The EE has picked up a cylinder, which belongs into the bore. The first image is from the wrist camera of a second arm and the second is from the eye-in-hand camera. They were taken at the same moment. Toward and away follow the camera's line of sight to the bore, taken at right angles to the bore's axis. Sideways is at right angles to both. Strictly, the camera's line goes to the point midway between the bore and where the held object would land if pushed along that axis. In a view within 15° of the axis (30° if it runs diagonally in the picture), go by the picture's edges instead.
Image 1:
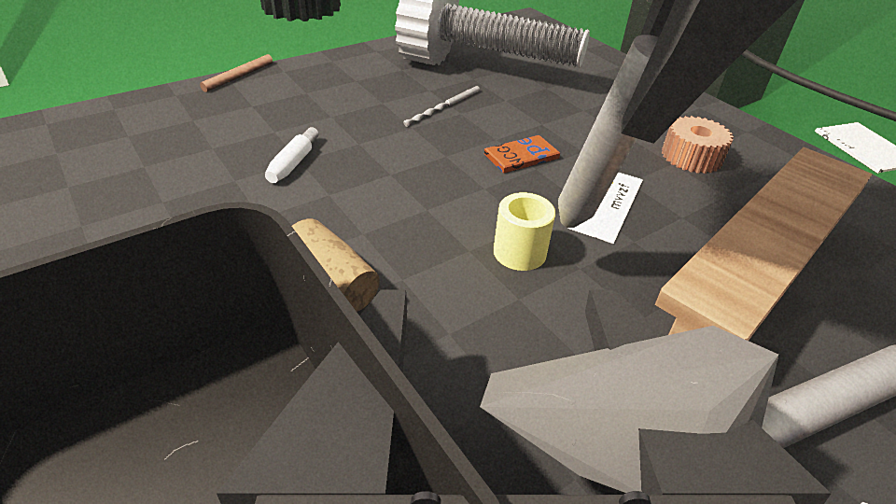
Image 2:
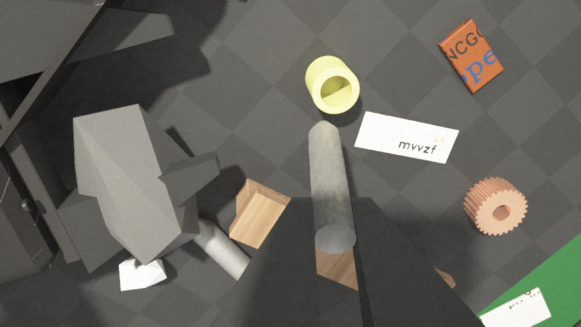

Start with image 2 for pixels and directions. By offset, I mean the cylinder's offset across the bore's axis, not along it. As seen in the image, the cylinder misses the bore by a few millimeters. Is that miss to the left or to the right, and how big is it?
To the left, 11.8 mm
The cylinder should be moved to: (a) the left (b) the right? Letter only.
b
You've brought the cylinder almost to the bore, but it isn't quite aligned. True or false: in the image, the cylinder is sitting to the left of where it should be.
True
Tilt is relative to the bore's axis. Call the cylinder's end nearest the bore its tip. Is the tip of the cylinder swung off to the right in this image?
Yes.
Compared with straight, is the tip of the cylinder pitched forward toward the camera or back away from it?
The tip is pitched forward toward the camera.
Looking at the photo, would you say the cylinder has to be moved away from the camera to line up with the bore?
No
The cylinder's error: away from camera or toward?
Away from the camera.
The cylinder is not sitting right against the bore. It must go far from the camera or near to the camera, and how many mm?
Near to the camera, by 10.0 mm.
